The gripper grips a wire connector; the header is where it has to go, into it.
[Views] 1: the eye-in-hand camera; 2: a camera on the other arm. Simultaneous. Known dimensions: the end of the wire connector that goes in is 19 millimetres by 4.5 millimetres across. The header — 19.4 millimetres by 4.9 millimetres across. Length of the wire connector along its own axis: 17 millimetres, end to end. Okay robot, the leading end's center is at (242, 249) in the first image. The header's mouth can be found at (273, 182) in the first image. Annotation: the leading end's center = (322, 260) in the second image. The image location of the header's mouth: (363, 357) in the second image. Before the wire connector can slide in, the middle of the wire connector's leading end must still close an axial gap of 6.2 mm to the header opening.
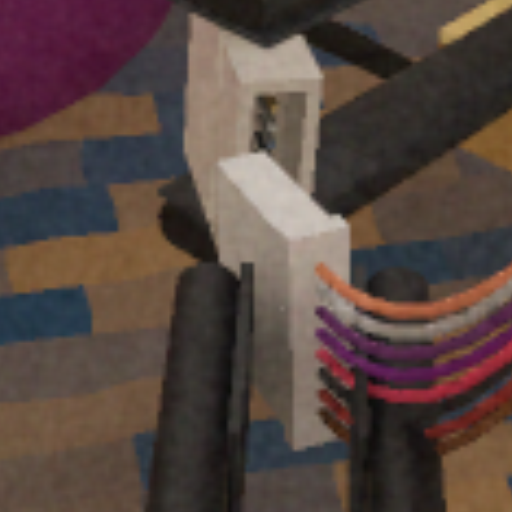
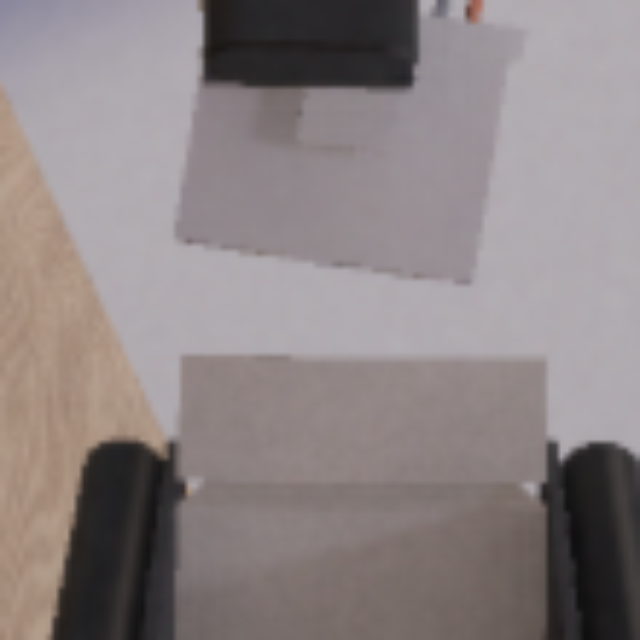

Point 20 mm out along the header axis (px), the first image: (329, 320)
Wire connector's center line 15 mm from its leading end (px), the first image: (312, 332)
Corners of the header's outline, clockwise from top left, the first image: (253, 94), (307, 90), (291, 262), (240, 267)
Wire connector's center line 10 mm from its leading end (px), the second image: (346, 107)
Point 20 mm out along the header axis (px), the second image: (366, 39)
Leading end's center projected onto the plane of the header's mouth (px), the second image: (320, 356)
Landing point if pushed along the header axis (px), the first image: (228, 209)

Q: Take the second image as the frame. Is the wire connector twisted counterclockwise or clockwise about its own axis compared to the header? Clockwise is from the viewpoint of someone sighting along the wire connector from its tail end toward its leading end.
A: Counterclockwise

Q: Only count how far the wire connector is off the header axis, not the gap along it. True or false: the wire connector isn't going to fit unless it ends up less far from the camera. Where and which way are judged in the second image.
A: True

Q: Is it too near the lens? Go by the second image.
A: No

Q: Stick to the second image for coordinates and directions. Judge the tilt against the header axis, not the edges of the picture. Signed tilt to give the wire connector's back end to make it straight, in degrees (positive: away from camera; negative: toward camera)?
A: +10°

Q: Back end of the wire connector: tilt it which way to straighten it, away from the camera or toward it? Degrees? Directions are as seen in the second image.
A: Away from the camera, 10°

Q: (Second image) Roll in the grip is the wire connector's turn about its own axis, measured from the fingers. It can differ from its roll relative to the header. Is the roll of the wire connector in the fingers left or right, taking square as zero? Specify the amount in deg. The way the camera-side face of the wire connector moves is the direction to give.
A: Right, 3°

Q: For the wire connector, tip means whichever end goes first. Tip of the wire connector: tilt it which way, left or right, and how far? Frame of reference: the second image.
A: 8° to the right

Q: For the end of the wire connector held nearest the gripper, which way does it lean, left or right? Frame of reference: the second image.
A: right

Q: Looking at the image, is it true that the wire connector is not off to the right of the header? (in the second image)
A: Yes

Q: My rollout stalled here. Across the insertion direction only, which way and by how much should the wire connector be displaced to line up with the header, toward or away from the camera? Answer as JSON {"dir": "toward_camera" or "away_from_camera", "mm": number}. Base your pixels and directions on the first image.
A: {"dir": "toward_camera", "mm": 1}

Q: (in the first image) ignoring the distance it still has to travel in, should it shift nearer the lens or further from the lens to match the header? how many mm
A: nearer the lens, 1 mm
